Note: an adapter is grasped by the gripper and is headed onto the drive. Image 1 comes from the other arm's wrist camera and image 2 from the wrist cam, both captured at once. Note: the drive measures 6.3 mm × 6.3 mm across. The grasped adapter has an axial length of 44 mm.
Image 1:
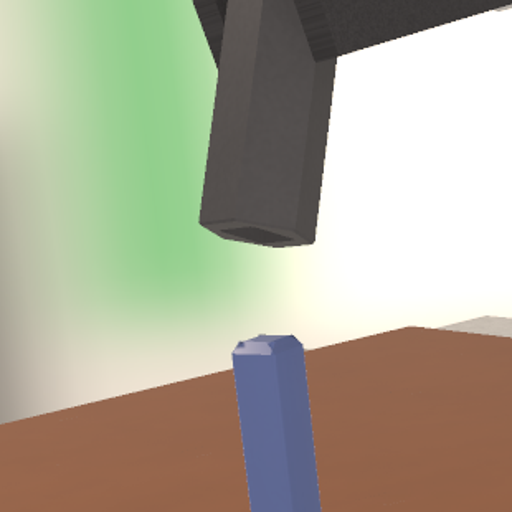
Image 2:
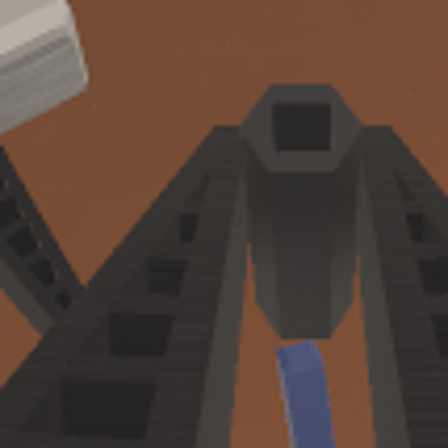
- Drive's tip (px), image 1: [266, 338]
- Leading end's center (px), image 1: [257, 235]
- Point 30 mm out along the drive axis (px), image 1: [236, 80]
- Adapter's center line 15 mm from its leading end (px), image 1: [272, 114]
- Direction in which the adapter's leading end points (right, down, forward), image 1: [-0.10, 0.99, -0.10]
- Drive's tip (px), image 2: [298, 352]
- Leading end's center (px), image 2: [304, 303]
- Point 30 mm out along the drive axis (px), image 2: [275, 197]
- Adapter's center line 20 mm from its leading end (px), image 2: [303, 234]
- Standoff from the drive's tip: 12.0 mm
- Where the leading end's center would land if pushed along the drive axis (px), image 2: [312, 360]
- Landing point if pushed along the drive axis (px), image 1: [268, 333]
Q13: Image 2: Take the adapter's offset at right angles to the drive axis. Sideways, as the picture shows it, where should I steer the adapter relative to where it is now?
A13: Further left
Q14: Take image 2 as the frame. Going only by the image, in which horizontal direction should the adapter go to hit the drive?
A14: Leftward
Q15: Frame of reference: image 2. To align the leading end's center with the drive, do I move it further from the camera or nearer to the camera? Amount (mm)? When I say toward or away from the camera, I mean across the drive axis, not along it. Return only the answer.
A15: 2.3 mm further
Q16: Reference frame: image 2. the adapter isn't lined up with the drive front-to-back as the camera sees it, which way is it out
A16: forward, toward the camera
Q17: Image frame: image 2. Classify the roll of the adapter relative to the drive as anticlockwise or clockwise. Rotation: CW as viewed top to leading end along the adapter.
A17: Clockwise
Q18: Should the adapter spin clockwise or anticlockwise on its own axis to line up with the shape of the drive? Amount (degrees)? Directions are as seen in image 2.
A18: 16 degrees anticlockwise
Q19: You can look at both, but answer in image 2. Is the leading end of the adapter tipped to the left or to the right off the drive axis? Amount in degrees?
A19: 3 degrees left
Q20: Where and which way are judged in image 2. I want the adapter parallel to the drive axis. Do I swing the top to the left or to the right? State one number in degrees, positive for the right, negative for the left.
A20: -3
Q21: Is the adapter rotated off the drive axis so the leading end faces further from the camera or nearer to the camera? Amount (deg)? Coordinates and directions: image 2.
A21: 22 degrees further
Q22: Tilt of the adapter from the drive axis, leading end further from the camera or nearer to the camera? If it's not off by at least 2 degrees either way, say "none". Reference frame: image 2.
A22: Further
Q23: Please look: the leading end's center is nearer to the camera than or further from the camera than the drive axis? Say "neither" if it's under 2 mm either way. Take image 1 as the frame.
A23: Further
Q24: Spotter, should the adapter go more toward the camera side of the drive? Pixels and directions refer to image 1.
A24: Yes
